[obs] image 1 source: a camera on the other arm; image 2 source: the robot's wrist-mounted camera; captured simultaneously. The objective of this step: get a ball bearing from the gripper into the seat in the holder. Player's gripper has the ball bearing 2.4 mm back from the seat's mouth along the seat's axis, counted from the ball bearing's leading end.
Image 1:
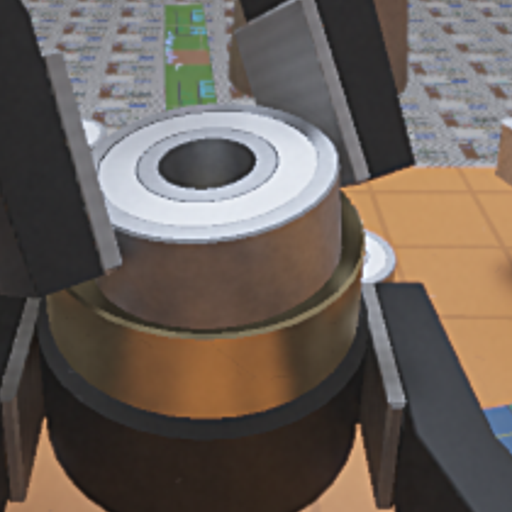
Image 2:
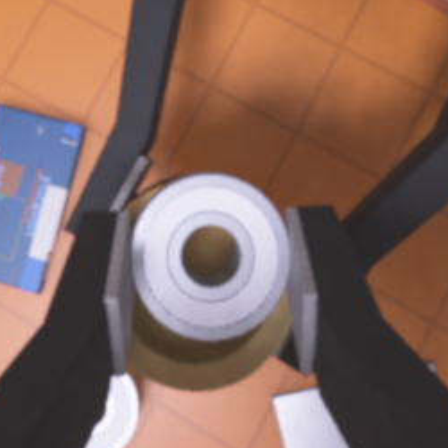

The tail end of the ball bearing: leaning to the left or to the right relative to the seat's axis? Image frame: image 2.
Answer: Right
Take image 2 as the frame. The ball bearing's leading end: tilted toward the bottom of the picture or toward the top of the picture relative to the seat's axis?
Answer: Up
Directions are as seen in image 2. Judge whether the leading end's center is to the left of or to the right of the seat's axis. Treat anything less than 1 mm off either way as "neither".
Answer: Right
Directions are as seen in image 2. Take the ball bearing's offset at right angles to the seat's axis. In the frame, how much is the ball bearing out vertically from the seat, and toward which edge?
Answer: 7 mm, toward the top edge
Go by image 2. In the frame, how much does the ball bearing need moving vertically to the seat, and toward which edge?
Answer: 7 mm, toward the bottom edge
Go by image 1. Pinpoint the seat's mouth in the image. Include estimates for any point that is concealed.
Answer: (203, 221)
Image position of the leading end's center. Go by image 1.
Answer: (214, 242)
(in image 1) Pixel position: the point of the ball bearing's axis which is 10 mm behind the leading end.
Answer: (207, 167)
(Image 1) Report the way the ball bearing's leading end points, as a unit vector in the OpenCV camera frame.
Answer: [0.09, 0.91, 0.40]
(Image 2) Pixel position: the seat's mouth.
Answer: (194, 282)
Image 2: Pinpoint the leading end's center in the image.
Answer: (206, 246)
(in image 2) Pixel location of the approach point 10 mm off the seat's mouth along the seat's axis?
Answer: (193, 289)
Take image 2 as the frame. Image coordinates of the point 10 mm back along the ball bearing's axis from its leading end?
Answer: (210, 255)
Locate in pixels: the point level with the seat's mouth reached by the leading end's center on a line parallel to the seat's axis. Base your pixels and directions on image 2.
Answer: (206, 245)
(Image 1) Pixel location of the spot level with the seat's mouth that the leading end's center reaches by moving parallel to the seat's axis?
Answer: (214, 258)
